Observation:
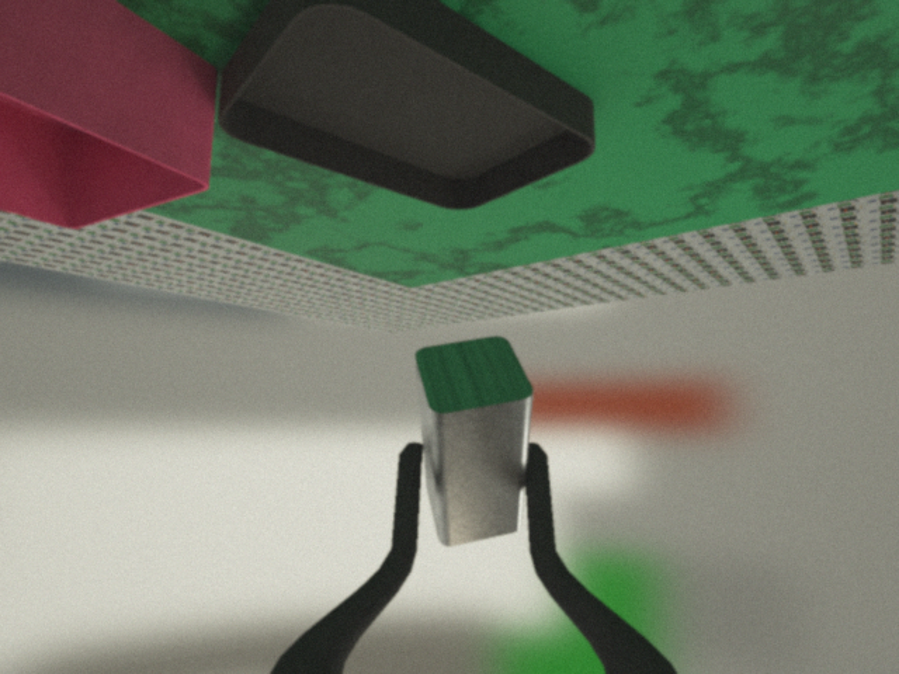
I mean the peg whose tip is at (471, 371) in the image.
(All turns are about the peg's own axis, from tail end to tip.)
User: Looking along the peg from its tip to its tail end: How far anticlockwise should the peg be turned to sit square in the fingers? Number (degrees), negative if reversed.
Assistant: -14
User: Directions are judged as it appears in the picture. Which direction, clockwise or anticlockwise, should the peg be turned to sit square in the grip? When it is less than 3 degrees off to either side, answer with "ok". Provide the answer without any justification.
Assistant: clockwise
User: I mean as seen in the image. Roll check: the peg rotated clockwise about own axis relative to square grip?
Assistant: no
